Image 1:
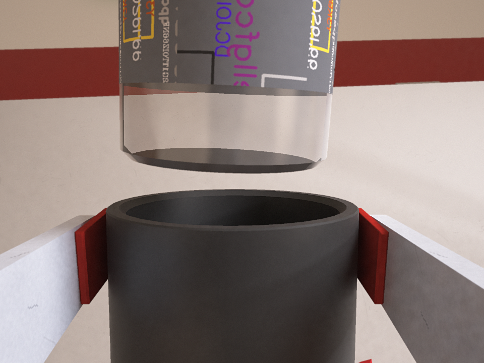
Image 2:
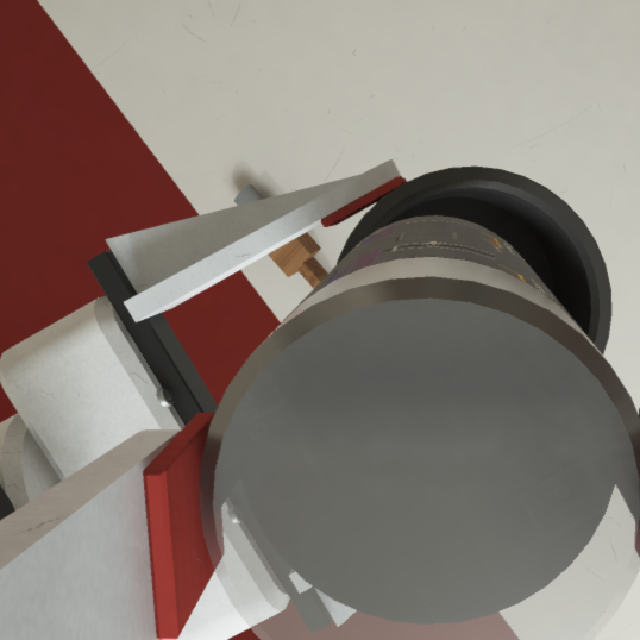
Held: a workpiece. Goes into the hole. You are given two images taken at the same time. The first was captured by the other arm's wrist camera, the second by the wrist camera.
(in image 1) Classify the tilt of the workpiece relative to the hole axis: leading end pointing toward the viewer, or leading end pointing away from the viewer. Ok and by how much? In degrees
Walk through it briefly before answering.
If it were straight, the workpiece would be seen about 88° from end-on
It's seen about 83° from end-on
Its rear end leans 88 - 83 = 5° toward the viewer, so its leading end points away from the viewer
Answer: 5° away

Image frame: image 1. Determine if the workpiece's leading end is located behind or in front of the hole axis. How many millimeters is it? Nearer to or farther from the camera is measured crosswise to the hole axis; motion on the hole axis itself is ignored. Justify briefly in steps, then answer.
Leading end at (224, 157), hole at (233, 202)
Gap along the axis ≈ 13.0 mm
Pushed straight in, it lands at (224, 208)
Its miss has a component of 5.8 px toward the viewer
Scale that way ≈ 0.59 px/mm
Offset = 5.8 / 0.59 = 9.8 mm
Answer: 9.8 mm in front

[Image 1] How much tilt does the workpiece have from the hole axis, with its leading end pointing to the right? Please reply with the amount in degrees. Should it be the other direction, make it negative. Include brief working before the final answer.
Leading end at (224, 157)
30 mm back along its center line: (229, 33)
If it were straight, that would be at (223, 35)
The difference has a component of 5.5 px to the right
At about 4.14 px/mm, that's 5.5 / 4.14 = 1.3 mm
Its rear end leans asin(1.3 / 30) = 2° that way, so its leading end points to the left
Answer: -2
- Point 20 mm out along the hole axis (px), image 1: (233, 131)
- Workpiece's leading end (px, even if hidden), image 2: (433, 328)
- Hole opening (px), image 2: (471, 310)
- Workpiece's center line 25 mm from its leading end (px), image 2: (432, 351)
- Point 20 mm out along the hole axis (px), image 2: (479, 317)
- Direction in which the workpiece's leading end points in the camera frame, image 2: [-0.01, -0.21, 0.98]
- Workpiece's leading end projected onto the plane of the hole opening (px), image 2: (431, 323)

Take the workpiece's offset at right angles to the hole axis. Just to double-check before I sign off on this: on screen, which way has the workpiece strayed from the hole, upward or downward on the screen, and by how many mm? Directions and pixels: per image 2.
Downward, 3.0 mm

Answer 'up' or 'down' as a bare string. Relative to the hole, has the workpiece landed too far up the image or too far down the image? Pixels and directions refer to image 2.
down
